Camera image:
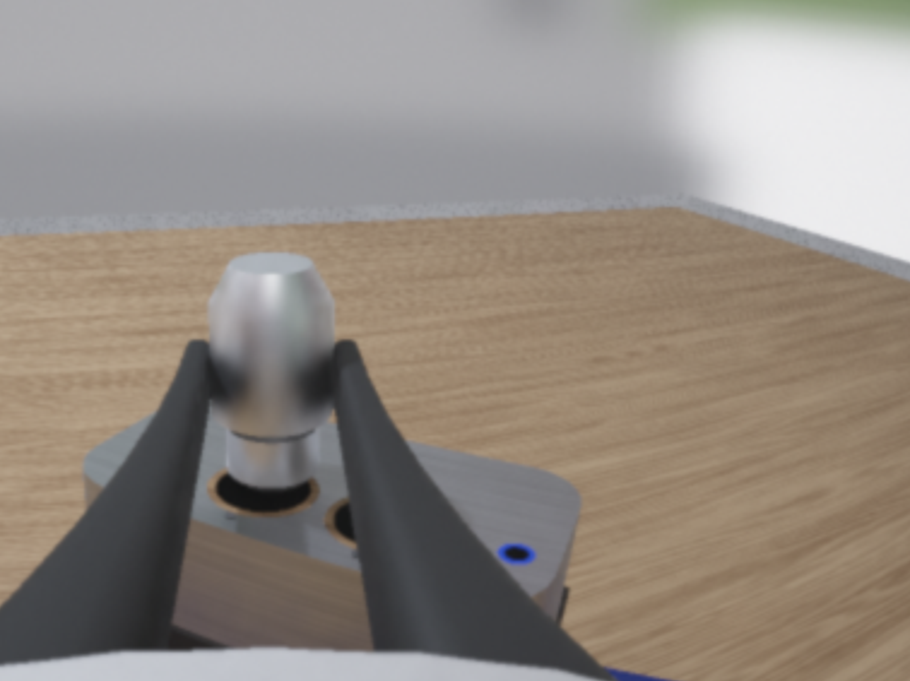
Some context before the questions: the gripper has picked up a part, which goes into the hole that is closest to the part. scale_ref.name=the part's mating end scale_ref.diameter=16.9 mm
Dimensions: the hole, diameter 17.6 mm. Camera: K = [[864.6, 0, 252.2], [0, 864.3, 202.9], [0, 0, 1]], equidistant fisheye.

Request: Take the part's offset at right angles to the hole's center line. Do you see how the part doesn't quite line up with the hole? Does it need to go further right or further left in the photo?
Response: It needs to go further left.
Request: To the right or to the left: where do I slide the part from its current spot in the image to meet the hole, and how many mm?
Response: To the left, 1.7 mm
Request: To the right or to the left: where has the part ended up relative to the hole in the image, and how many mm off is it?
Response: To the right, 1.7 mm
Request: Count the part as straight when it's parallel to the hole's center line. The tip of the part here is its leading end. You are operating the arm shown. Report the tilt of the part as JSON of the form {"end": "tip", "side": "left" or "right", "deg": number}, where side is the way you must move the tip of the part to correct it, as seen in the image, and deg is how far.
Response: {"end": "tip", "side": "left", "deg": 2}
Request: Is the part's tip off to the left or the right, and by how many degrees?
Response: The right, 2°
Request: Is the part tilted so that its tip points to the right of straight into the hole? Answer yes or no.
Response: yes
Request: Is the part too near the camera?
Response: No
